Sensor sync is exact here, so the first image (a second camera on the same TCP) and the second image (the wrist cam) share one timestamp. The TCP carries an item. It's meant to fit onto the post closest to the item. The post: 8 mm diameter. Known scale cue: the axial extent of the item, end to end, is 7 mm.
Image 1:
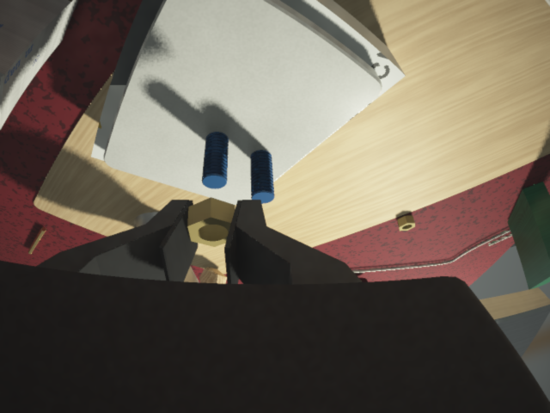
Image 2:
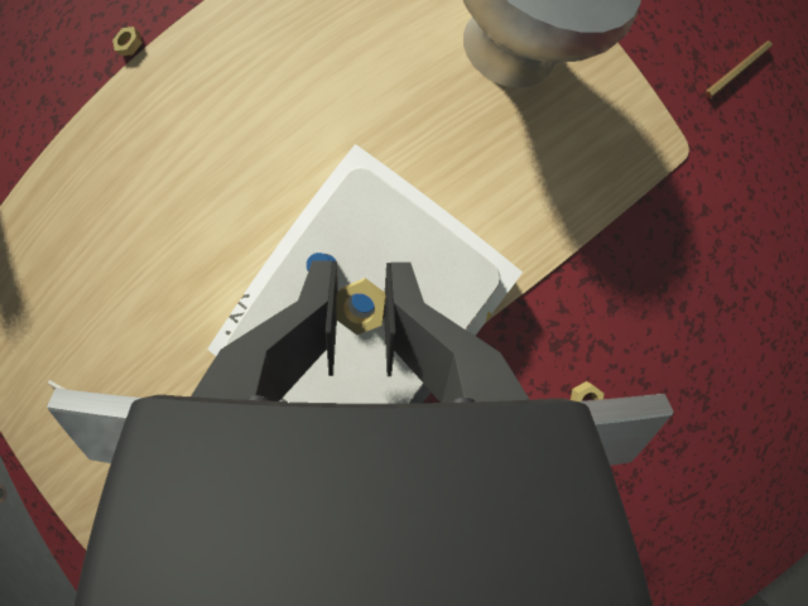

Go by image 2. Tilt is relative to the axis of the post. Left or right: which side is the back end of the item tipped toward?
Left
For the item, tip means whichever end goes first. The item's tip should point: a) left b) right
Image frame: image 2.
a
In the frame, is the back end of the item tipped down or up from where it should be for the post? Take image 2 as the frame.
down
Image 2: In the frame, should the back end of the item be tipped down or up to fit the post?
up
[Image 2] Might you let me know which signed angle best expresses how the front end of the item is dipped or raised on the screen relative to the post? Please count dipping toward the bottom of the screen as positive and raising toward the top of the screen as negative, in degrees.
-8°
